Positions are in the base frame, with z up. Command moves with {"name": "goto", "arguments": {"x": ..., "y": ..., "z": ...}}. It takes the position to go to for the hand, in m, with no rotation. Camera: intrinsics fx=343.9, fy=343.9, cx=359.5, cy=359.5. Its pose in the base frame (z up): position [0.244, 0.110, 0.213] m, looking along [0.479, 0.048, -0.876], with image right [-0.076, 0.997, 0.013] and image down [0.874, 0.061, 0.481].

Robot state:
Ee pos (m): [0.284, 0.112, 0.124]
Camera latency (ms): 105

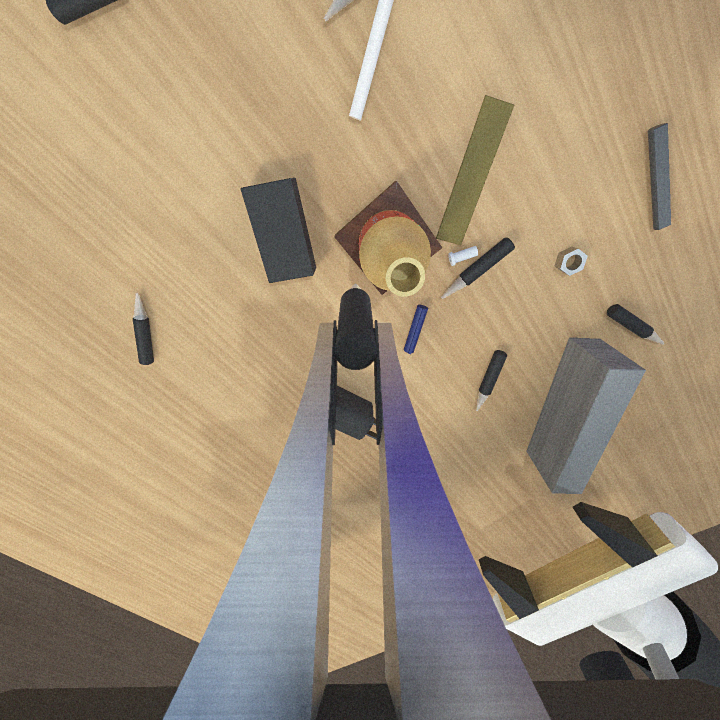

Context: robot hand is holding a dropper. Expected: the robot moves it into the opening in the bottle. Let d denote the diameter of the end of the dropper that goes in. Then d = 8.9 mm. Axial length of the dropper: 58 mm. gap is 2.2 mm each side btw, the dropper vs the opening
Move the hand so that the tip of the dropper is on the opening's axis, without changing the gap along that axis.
{"name": "goto", "arguments": {"x": 0.284, "y": 0.134, "z": 0.124}}

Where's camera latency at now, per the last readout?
105 ms

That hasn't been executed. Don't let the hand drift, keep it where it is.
{"name": "goto", "arguments": {"x": 0.284, "y": 0.112, "z": 0.124}}
